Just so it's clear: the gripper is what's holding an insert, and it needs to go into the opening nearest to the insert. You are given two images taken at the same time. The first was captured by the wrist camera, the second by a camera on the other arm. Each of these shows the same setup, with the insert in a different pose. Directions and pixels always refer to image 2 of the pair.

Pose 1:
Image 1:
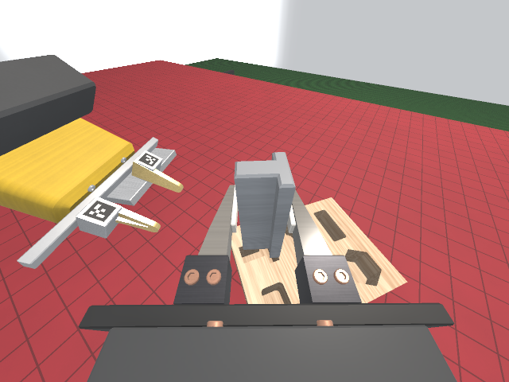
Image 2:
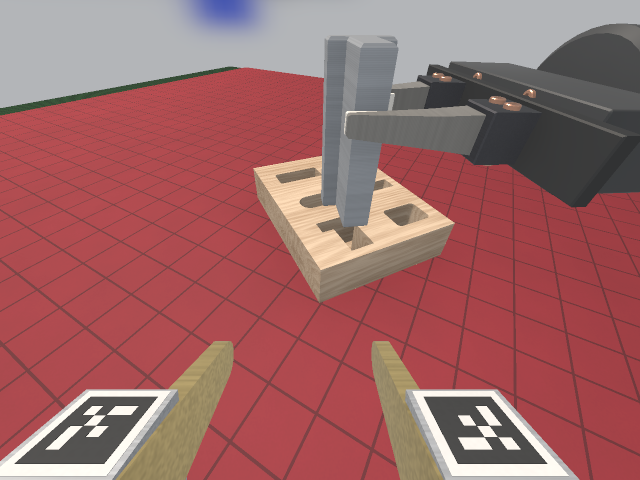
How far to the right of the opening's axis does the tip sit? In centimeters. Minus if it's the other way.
-0.1
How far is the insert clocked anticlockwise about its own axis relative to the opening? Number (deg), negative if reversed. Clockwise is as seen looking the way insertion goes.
-18
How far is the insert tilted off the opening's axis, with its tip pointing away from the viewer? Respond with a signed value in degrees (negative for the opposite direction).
1
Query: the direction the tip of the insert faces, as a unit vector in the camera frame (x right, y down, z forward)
[-0.02, 0.74, 0.67]

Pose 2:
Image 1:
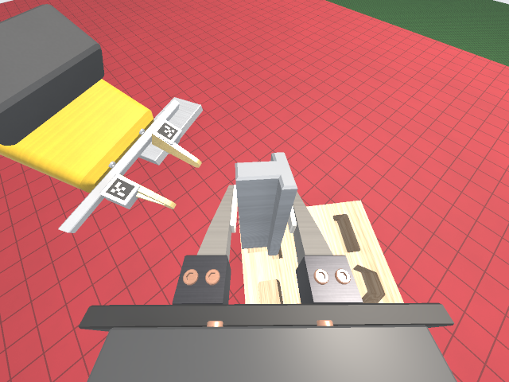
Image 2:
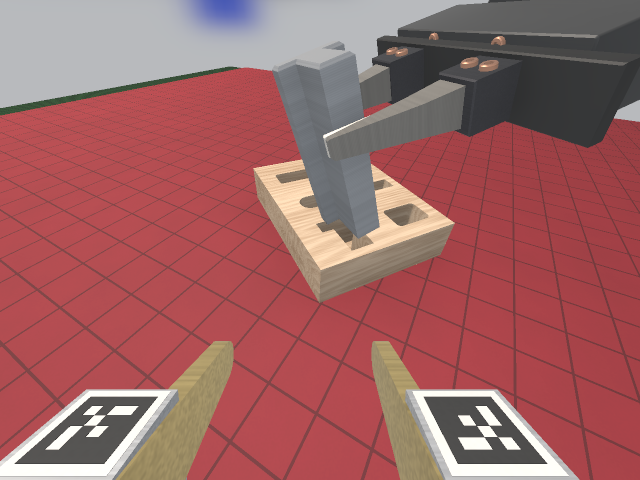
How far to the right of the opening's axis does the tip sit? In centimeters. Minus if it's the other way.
0.2
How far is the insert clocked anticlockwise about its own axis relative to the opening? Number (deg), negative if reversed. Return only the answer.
-1
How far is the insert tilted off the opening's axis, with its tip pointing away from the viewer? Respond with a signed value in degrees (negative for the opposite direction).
7
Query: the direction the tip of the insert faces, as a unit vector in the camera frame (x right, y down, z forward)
[0.26, 0.68, 0.68]

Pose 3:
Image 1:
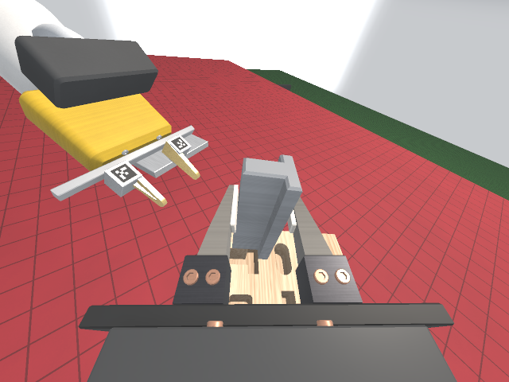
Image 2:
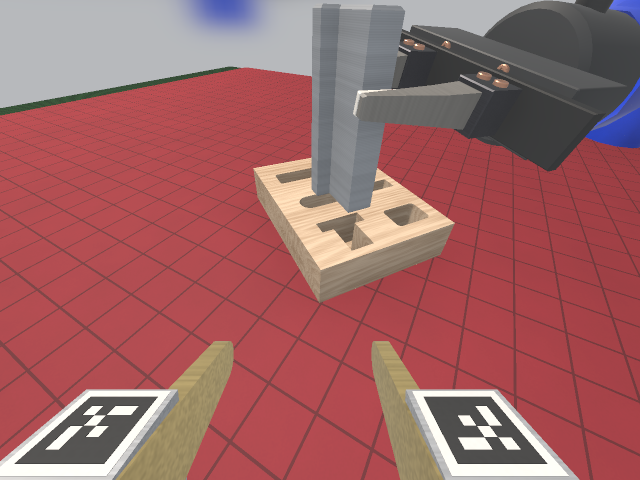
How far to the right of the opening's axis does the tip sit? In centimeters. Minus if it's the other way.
-0.4
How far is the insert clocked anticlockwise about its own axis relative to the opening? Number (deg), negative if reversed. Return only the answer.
-1
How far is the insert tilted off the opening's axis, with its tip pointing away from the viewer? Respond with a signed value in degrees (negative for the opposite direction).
0
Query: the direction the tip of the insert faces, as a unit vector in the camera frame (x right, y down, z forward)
[-0.03, 0.75, 0.66]

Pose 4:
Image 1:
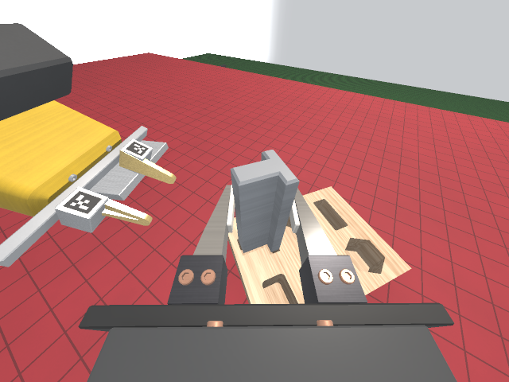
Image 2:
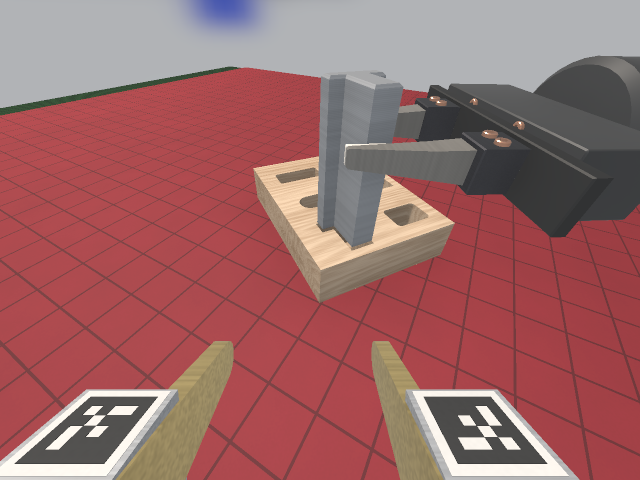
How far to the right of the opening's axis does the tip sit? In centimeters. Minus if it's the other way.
0.0
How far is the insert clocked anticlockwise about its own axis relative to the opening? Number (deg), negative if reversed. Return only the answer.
0
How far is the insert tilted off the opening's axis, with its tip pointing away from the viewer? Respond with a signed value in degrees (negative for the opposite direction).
0
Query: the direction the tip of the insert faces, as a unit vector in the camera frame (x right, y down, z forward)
[-0.03, 0.75, 0.66]

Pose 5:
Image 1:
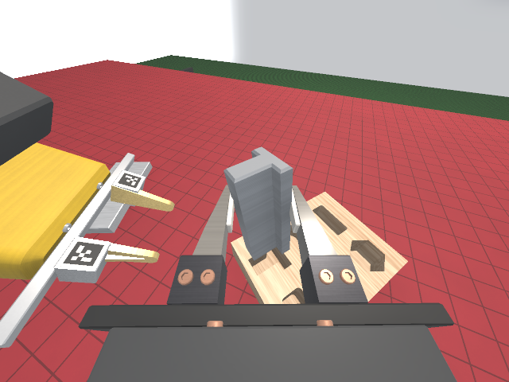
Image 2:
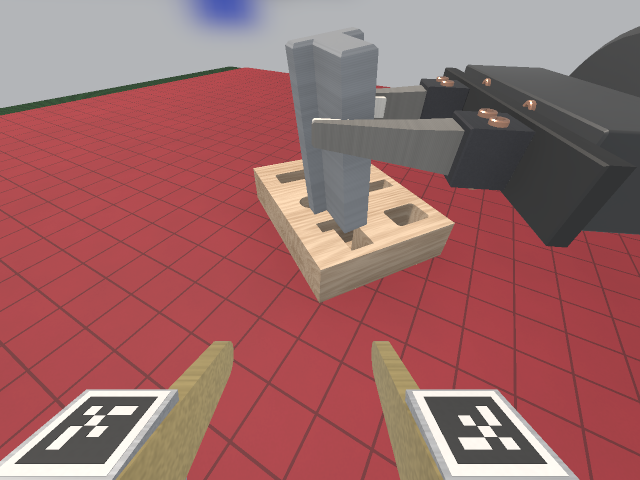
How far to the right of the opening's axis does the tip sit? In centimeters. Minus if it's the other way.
-0.5
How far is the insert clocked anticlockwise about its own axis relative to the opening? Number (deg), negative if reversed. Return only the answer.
-1
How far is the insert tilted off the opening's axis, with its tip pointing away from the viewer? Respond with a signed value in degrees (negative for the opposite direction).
8
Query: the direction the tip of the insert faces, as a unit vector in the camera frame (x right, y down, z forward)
[0.08, 0.66, 0.74]

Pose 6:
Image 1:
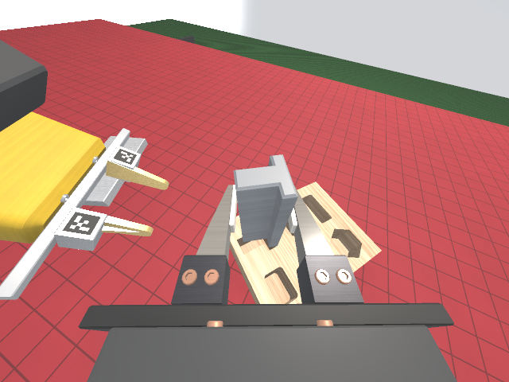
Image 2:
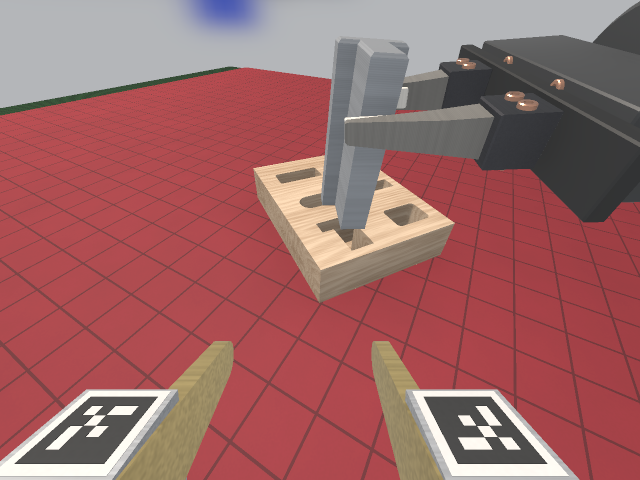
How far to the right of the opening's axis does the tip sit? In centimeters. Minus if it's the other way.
-0.2
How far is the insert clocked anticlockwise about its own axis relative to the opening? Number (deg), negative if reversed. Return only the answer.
-20
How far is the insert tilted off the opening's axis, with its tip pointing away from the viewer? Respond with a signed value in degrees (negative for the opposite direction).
4
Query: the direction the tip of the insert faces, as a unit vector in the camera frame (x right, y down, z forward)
[-0.07, 0.70, 0.71]
